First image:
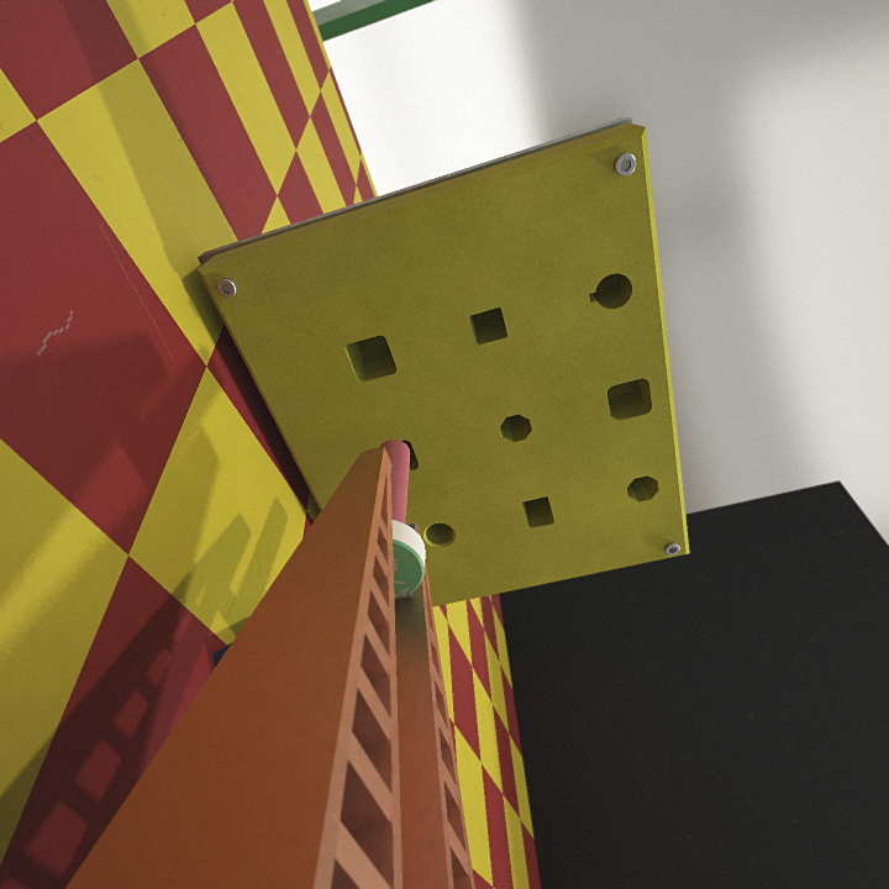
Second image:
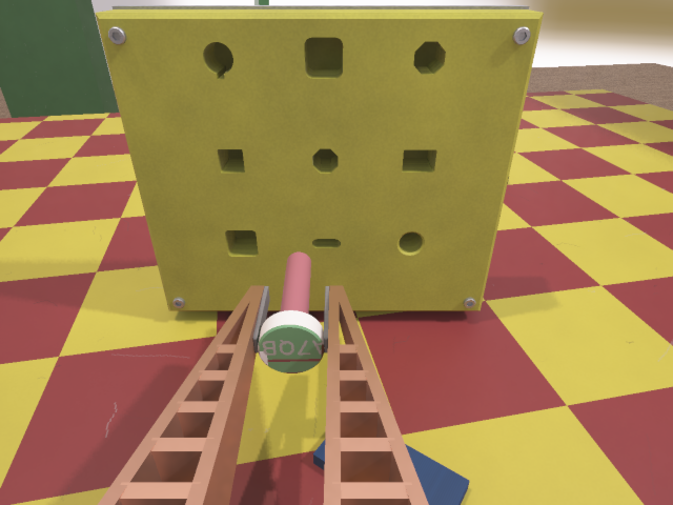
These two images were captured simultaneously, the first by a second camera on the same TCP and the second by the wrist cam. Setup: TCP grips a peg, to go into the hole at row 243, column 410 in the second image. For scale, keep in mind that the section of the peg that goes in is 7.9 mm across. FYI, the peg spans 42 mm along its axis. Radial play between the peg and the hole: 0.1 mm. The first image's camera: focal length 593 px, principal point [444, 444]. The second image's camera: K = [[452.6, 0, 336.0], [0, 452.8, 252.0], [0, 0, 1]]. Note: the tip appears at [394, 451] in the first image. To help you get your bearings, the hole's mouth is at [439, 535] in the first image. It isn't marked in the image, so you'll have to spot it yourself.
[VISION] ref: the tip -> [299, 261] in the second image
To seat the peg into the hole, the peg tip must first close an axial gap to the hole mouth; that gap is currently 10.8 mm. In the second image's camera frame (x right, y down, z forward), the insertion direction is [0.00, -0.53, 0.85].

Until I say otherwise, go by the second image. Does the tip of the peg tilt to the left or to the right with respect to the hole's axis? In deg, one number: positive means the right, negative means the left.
-1

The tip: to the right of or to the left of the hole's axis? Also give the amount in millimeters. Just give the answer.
38.2 mm left

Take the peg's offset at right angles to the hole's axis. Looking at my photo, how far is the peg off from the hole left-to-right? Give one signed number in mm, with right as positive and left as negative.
-38.2 mm

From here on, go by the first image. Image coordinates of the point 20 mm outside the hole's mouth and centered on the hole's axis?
[439, 584]

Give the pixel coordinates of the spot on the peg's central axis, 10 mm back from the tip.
[391, 474]

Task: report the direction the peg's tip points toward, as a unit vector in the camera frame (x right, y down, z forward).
[-0.01, -0.54, 0.84]

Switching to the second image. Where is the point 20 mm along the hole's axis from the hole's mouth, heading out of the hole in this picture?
[419, 276]

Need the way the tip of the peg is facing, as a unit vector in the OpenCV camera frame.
[-0.02, -0.52, 0.85]

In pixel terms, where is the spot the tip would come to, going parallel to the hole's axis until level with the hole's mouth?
[301, 244]

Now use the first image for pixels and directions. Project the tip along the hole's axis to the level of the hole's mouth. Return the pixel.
[397, 429]
